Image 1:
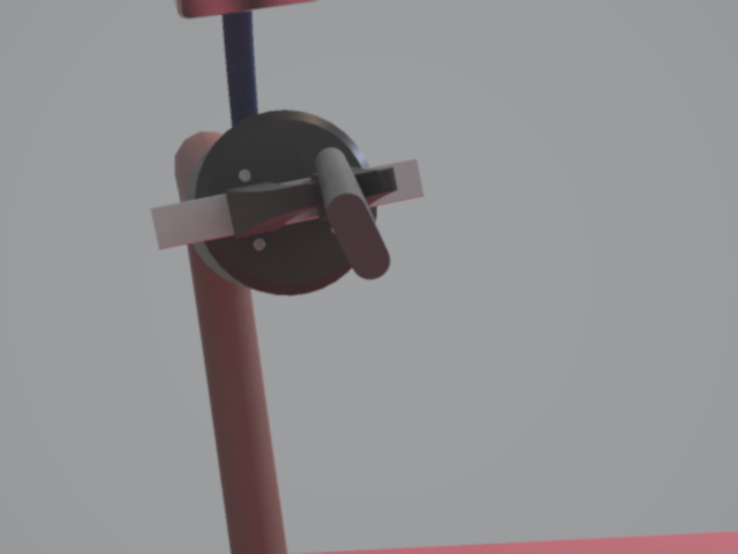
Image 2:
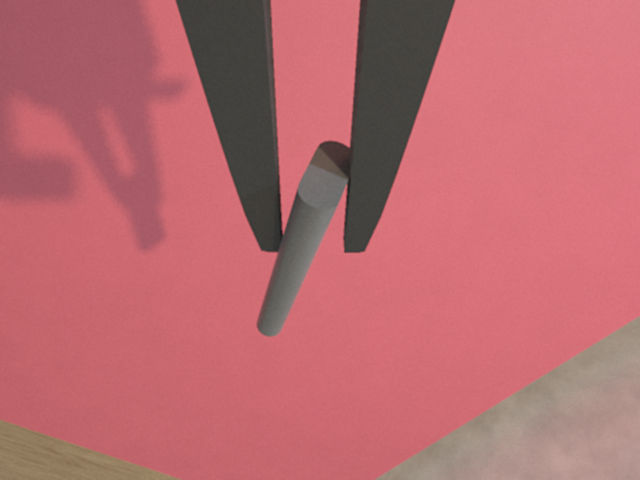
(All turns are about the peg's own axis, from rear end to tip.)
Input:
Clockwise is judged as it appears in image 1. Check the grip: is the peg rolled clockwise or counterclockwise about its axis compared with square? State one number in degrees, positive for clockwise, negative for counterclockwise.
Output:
-18
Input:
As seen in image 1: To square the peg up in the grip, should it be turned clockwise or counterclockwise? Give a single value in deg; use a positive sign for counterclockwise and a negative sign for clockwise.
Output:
-18
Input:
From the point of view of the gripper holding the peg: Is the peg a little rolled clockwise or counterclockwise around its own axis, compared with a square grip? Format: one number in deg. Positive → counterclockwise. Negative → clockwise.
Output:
-18
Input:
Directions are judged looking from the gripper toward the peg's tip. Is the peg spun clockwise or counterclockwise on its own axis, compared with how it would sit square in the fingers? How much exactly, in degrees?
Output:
clockwise, 18 degrees
